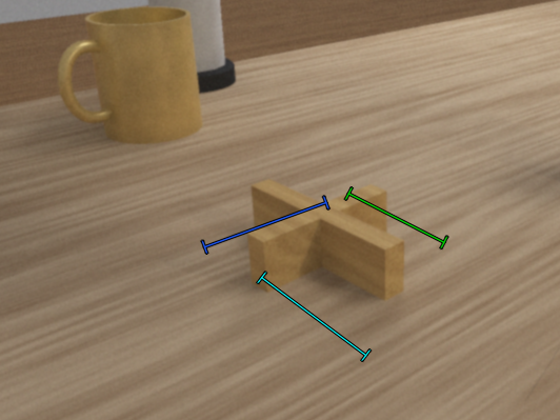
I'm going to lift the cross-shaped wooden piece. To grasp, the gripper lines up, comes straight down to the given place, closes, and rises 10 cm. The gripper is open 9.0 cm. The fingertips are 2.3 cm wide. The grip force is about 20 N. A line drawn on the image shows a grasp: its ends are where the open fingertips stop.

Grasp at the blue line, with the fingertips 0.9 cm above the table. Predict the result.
It's held firmly, and lifts cleanly.
